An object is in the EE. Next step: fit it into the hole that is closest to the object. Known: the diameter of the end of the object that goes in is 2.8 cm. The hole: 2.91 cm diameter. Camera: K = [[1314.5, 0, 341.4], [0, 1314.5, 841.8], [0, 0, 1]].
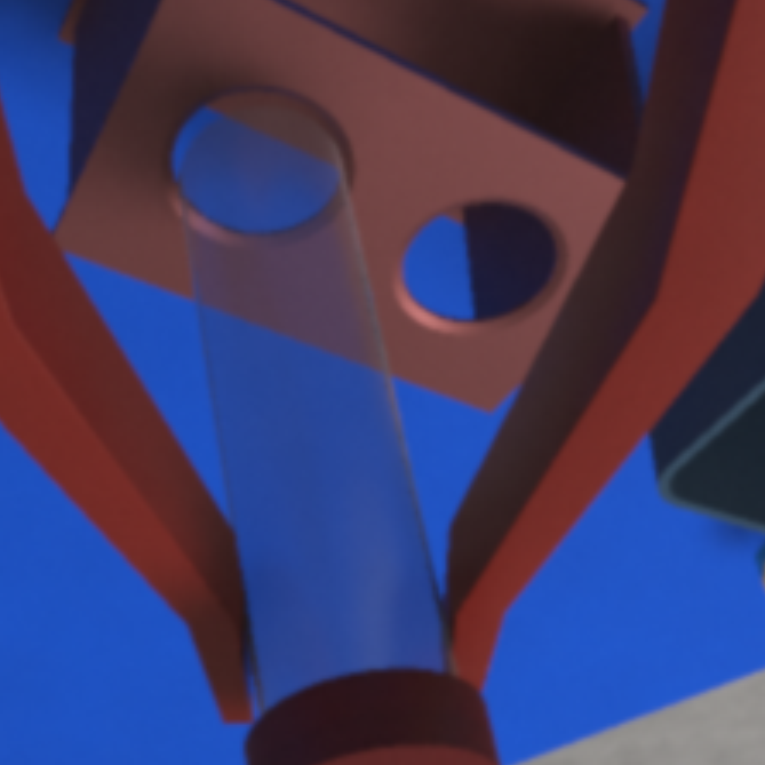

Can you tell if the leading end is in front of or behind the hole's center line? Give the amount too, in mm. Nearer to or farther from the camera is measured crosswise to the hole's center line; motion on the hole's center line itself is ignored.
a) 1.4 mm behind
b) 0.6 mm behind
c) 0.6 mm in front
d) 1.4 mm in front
d
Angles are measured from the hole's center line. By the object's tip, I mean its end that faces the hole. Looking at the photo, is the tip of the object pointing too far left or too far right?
It's pointing too far left.
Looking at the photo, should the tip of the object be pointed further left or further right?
It should be pointed further right.
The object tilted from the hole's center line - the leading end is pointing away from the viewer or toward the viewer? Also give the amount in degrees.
Away, 2°
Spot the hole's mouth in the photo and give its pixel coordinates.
[258, 172]
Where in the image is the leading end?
[259, 178]
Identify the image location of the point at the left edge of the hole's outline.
[173, 173]
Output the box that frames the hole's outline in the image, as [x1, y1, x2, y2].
[172, 96, 342, 239]
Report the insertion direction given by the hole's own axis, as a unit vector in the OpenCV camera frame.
[-0.05, -0.93, 0.37]
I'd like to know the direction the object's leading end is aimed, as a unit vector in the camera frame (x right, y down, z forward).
[-0.16, -0.90, 0.40]
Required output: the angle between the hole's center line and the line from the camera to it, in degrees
41°
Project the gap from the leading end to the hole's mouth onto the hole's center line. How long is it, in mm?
2.9 mm
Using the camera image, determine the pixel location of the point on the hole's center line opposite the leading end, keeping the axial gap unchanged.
[258, 185]
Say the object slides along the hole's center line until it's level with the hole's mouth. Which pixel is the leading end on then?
[259, 165]
